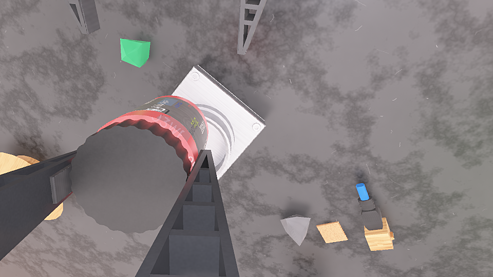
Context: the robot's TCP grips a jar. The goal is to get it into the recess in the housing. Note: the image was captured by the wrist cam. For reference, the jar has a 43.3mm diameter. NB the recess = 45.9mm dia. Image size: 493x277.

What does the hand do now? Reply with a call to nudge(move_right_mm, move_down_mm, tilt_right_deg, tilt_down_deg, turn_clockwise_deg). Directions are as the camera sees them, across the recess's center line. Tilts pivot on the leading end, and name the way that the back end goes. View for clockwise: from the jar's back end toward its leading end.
nudge(7.3, 20.7, -2, 0, 0)
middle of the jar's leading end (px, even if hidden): (172, 130)
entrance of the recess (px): (192, 151)
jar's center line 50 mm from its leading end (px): (151, 156)
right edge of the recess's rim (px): (225, 151)
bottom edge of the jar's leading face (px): (174, 161)
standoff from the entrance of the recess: 25 mm
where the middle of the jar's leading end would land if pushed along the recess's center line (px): (180, 122)
